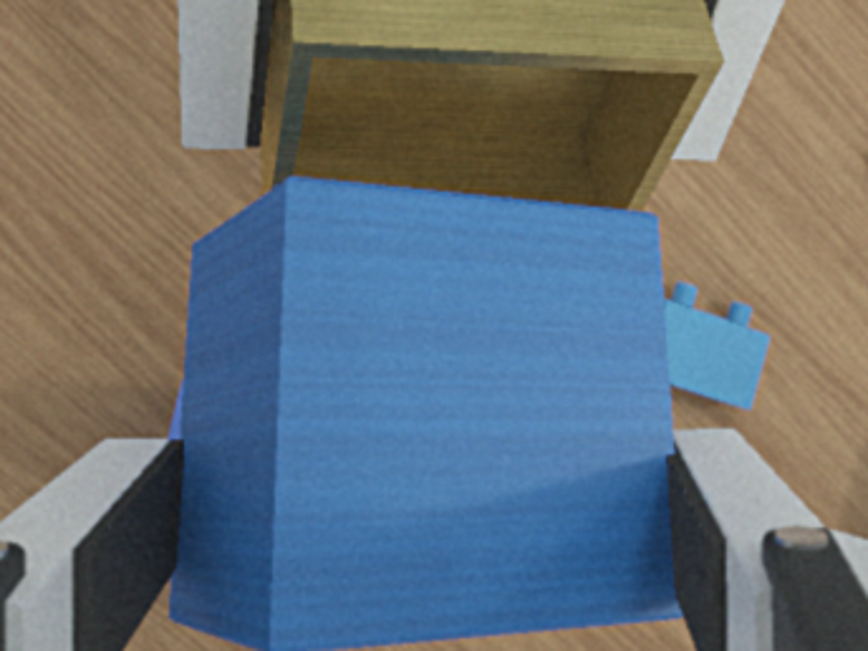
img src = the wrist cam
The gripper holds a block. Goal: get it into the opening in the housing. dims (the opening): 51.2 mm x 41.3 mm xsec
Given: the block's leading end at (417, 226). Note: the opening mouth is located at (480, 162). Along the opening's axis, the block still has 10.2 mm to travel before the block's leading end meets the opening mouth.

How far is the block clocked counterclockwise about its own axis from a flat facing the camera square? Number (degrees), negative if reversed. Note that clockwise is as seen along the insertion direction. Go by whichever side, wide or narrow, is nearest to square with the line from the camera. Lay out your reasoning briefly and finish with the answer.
Across its leading end, its midline runs from (239, 211) to (572, 240)
Square to the camera, that would run from (232, 228) to (598, 225)
So it's rolled about 25° clockwise
=> -25
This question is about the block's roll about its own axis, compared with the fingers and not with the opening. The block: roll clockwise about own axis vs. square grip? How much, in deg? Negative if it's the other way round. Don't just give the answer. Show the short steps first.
Across its leading end, its midline runs from (239, 211) to (572, 240)
Square in the fingers, that would run from (234, 230) to (599, 222)
So it's rolled about 28° clockwise
=> +28
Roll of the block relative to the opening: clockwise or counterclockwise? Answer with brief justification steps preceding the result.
Across its leading end, its midline runs from (239, 211) to (572, 240)
Matched to the opening, that would run from (231, 221) to (590, 232)
So it's rolled about 14° clockwise
=> Clockwise
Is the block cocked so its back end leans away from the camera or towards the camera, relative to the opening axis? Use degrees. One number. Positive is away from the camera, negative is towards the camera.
+21
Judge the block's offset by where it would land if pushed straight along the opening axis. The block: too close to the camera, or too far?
Too close
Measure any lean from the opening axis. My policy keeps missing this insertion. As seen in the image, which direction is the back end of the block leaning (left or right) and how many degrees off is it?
Left, 7 degrees
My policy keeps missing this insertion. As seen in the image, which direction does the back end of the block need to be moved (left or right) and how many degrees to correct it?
Right, 7 degrees
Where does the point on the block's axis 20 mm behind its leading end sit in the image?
(417, 382)
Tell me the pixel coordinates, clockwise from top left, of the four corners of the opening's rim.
(313, 57), (699, 74), (609, 242), (281, 242)
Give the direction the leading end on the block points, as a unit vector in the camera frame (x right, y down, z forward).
[-0.02, -0.94, 0.34]
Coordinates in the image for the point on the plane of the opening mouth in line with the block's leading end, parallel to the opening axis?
(410, 164)
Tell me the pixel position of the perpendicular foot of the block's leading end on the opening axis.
(490, 223)
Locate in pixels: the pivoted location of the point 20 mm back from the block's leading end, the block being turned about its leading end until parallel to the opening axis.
(433, 365)
